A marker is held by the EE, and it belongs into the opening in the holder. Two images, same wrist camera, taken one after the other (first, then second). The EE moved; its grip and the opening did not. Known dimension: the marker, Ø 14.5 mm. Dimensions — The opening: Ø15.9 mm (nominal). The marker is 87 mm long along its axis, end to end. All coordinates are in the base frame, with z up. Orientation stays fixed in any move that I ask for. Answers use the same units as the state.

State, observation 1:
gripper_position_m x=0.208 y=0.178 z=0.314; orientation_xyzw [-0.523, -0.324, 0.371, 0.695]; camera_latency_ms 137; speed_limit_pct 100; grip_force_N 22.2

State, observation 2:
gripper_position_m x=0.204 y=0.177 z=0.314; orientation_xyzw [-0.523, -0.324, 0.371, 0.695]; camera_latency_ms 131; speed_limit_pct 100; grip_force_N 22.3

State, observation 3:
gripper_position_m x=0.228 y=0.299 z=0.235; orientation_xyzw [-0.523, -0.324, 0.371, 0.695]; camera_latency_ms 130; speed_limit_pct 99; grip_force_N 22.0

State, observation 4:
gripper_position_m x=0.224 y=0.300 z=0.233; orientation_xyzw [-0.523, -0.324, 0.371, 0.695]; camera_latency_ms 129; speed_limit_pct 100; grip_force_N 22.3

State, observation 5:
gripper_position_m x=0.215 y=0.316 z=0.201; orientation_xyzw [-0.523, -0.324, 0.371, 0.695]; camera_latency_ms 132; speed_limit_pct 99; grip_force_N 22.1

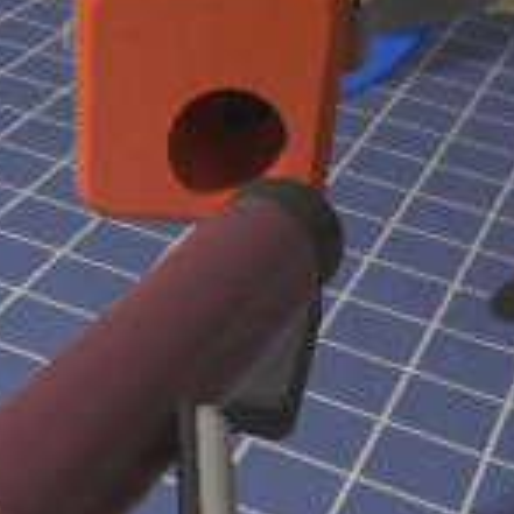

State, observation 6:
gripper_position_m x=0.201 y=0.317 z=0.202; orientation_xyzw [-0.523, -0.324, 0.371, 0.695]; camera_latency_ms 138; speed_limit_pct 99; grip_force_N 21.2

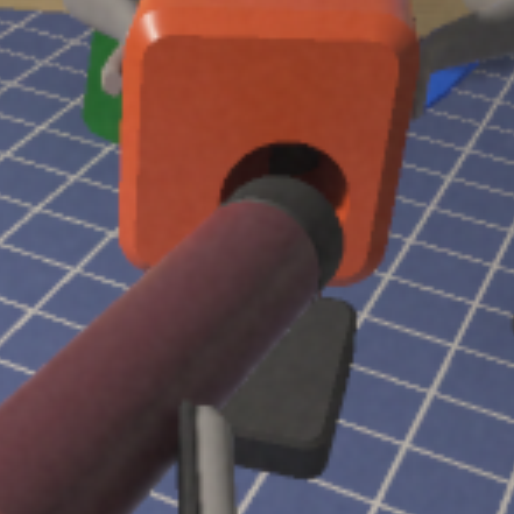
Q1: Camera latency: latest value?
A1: 138 ms

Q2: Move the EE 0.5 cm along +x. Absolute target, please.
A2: x=0.206 y=0.317 z=0.202
